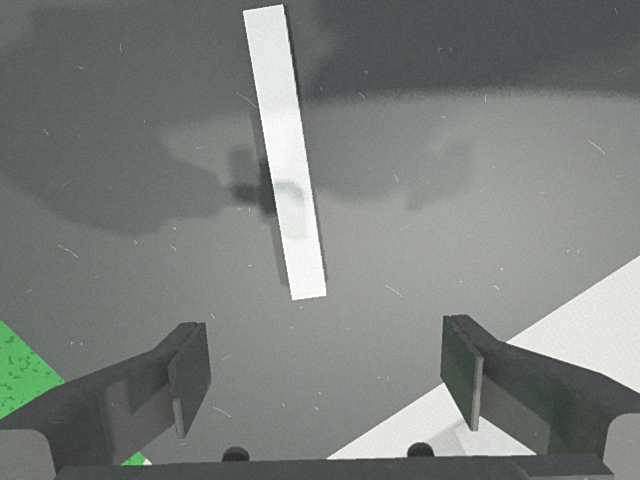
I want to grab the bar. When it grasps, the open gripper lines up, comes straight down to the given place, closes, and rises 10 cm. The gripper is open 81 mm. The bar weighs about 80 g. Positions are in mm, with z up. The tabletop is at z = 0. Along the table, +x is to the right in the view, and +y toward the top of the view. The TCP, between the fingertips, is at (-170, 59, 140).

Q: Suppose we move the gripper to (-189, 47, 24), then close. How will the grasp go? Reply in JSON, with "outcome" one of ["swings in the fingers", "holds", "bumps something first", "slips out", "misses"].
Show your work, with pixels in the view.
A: Open fingertips: (233, 277) and (354, 274)
Their height above the table: 24 mm
Way in: clear.
Between the pads: nothing. They close 3 mm short of it.
Answer: {"outcome": "misses"}

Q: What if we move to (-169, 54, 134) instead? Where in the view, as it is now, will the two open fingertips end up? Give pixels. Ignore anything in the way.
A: (217, 357) and (437, 351)

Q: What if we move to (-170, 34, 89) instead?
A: (242, 343) and (403, 338)

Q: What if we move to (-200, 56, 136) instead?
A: (132, 355) and (355, 349)

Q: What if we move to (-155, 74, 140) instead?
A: (250, 313) and (489, 306)
